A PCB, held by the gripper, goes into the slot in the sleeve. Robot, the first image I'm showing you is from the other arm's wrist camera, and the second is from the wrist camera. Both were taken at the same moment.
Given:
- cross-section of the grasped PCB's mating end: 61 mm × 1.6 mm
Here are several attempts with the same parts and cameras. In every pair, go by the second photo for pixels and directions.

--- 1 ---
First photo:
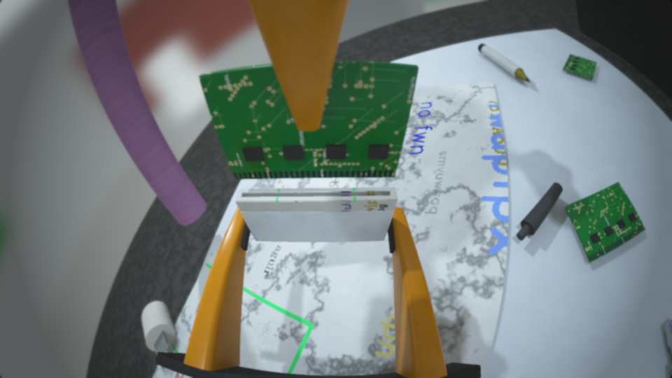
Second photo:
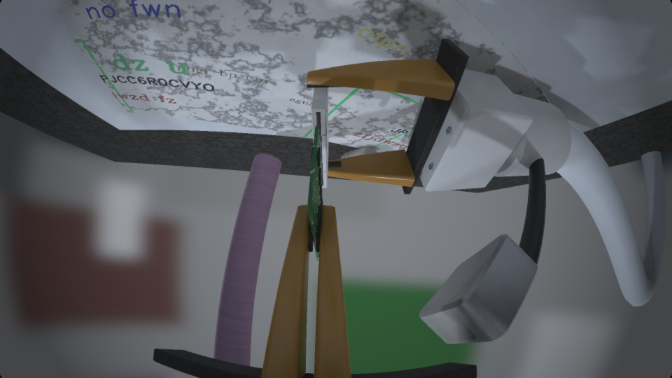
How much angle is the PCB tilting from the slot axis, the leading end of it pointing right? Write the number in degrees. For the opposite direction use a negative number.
0.0
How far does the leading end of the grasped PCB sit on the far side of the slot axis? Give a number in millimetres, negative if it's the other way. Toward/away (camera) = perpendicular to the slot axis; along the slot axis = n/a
0.0

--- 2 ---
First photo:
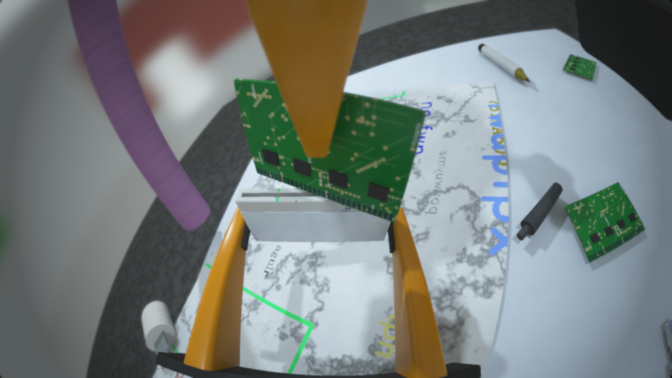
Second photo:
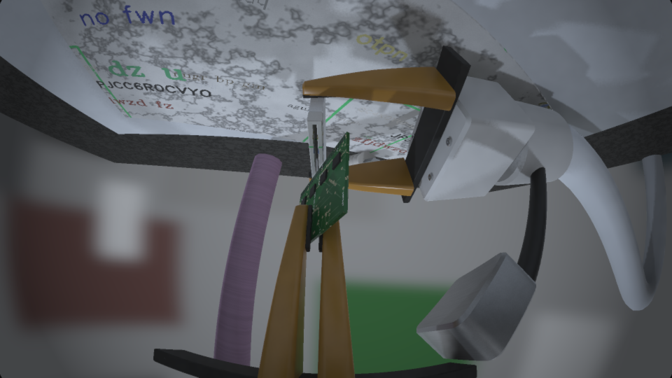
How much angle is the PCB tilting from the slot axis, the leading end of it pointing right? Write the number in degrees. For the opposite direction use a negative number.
2.4
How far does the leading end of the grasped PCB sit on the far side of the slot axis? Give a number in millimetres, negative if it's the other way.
-2.3

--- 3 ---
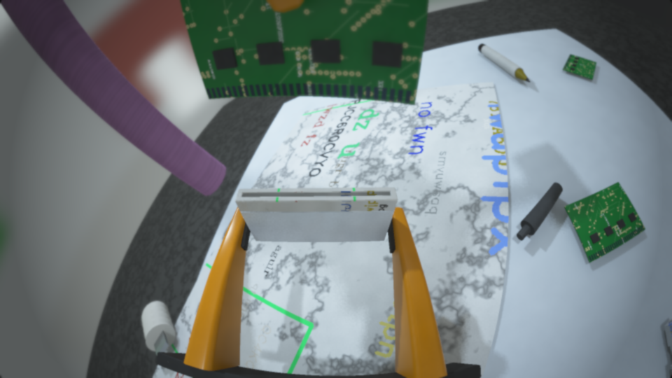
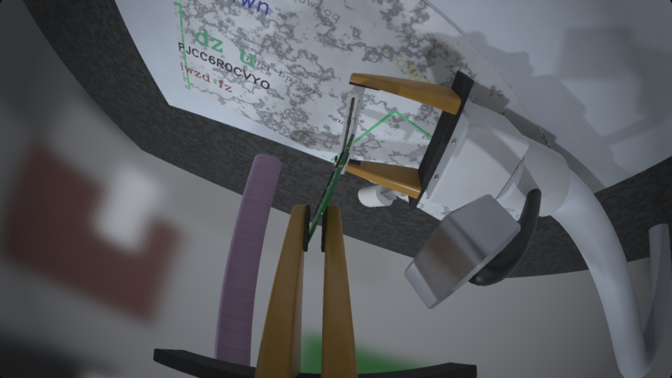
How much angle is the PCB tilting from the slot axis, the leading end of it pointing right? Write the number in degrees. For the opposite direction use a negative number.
-0.9
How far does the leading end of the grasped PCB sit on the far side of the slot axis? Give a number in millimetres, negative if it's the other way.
1.1
